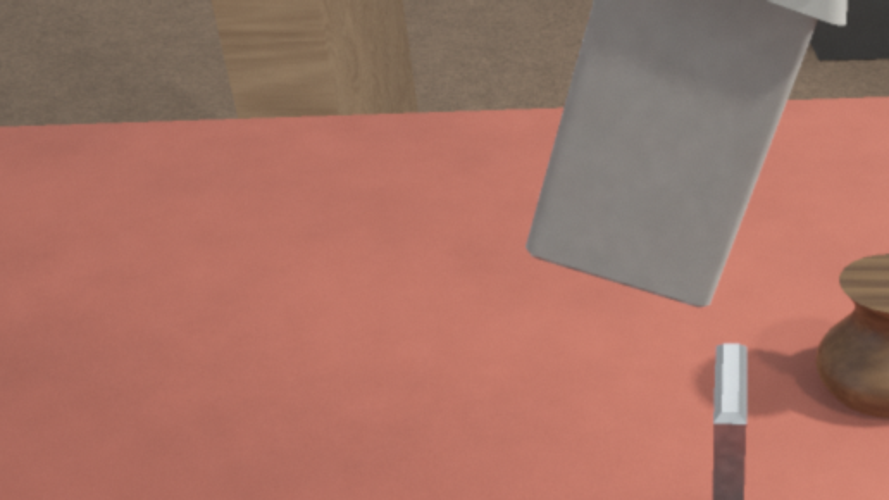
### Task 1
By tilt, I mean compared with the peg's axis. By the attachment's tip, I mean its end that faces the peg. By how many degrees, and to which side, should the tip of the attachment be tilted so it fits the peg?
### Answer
19° to the right

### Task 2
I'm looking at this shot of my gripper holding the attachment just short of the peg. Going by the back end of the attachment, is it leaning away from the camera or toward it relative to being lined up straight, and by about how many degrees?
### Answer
Away from the camera, 5°

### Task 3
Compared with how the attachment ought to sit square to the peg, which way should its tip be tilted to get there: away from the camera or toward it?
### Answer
Away from the camera

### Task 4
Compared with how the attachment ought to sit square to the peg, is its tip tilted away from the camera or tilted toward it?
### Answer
Toward it

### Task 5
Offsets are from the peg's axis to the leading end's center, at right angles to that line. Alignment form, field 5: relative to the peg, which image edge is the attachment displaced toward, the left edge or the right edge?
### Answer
Left edge

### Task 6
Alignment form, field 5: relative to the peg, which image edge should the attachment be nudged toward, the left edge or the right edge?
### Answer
Right edge

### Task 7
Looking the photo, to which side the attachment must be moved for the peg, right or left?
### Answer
Right
